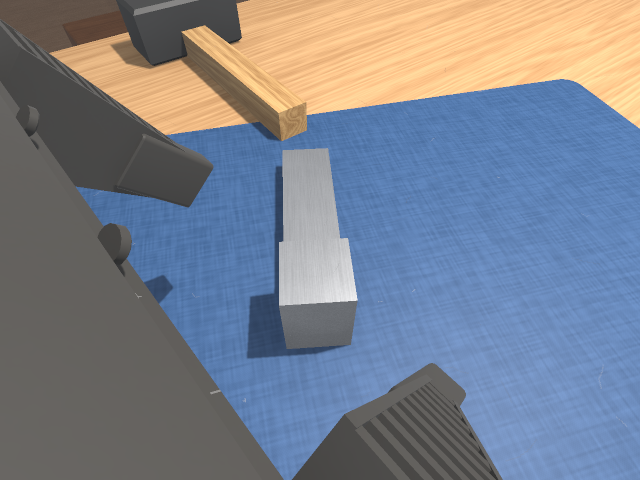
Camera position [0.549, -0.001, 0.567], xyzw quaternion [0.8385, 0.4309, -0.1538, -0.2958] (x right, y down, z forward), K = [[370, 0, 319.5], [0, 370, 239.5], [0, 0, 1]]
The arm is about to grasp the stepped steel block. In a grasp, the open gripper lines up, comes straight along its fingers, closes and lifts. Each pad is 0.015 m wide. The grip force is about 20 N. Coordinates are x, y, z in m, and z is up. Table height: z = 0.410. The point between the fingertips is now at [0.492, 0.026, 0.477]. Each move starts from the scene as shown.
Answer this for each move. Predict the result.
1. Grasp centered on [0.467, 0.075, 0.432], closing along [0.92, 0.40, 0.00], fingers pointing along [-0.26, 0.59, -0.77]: It slips out of the fingers as they lift.
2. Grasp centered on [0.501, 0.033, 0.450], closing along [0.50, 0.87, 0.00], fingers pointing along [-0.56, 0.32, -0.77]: The fingers miss it, and close on air.
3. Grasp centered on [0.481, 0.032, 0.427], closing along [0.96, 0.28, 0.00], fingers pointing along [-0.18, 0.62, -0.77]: It slips out as the fingers close.
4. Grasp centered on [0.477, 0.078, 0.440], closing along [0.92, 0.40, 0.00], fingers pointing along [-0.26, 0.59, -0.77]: It slips out of the fingers as they lift.
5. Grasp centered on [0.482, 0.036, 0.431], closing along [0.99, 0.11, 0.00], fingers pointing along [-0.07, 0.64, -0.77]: It slips out as the fingers close.
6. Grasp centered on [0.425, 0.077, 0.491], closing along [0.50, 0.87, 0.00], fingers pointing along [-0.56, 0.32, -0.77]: The fingers miss it, and close on air.
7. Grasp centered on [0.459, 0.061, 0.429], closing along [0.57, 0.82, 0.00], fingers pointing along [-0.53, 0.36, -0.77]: It's held firmly, and lifts cleanly.
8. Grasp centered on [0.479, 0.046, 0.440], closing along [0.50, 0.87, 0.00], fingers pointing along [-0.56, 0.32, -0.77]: It's held firmly, and lifts cleanly.
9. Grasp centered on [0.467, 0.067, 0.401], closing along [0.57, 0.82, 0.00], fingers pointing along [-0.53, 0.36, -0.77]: A finger hits the table on the way in.
